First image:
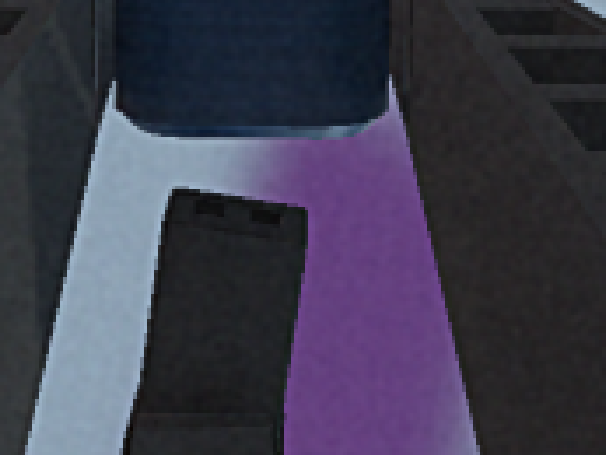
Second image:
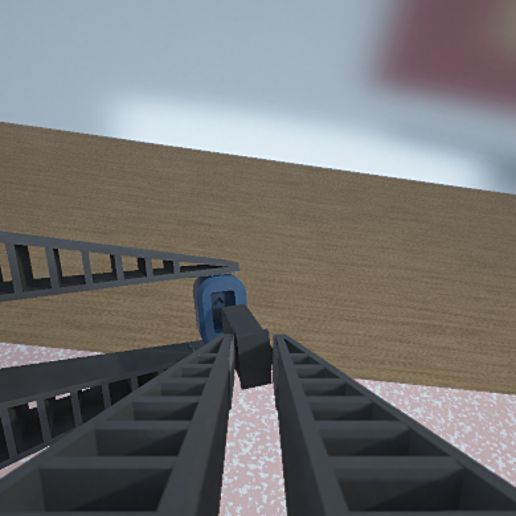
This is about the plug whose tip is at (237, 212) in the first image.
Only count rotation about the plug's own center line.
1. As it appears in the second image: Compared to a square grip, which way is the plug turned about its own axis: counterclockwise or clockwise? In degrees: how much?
4° counterclockwise
